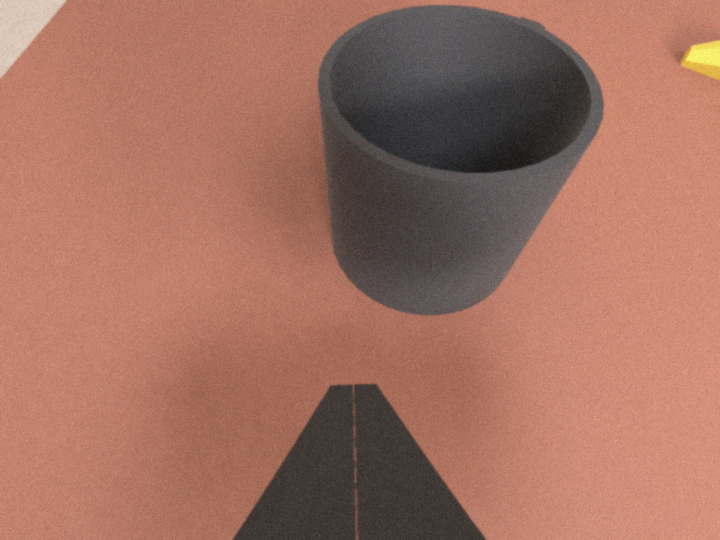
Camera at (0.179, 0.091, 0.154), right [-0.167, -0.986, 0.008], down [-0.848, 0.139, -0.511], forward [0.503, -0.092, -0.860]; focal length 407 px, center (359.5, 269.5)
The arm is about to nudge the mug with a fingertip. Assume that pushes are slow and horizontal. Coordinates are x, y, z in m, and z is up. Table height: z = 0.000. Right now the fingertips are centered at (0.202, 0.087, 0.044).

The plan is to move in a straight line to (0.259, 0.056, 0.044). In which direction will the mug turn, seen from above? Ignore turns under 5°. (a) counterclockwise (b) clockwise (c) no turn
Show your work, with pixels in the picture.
The push goes from (353, 407) to (419, 219).
In the picture, it goes mostly up.
The center of mass is at (440, 175). Projected to the push's height, it's at (445, 153).
The push's line passes through the center of mass.
Pushing up, through the center of mass, slides it with almost no turn.
Answer: c

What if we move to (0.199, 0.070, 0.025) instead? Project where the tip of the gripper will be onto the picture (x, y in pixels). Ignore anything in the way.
(414, 421)

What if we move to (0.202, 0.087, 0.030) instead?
(355, 418)

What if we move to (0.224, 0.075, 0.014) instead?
(379, 357)

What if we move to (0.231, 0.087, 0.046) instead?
(337, 303)
